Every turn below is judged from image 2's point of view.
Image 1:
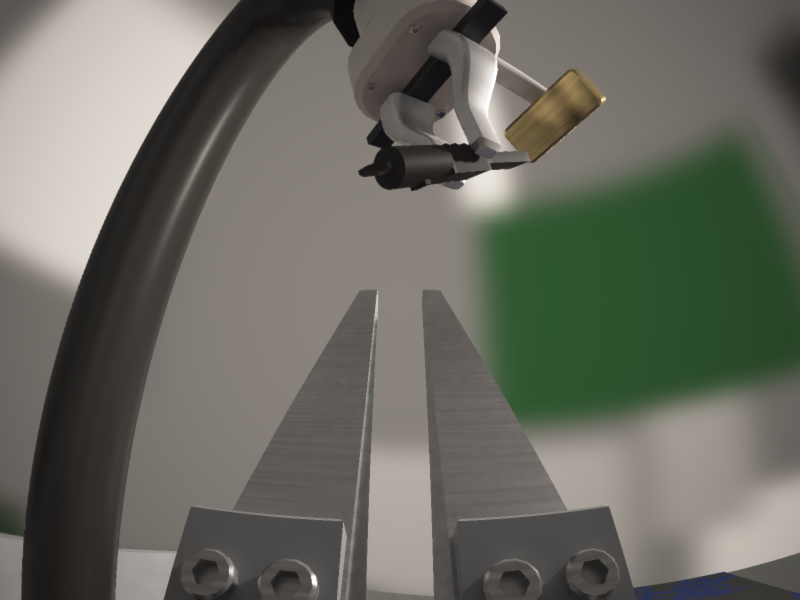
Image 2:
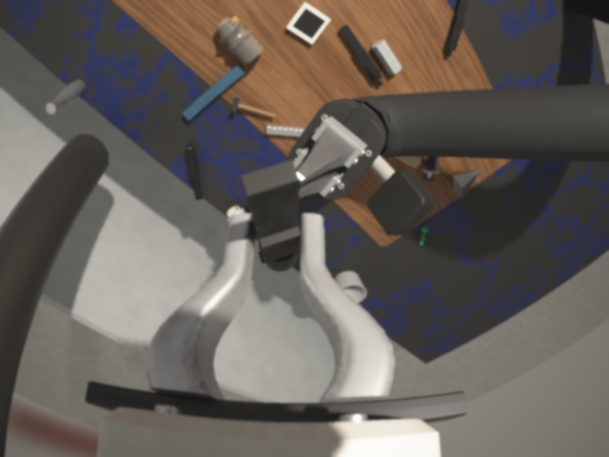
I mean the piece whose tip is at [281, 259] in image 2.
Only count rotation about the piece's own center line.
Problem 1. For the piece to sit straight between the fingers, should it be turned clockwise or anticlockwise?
Clockwise
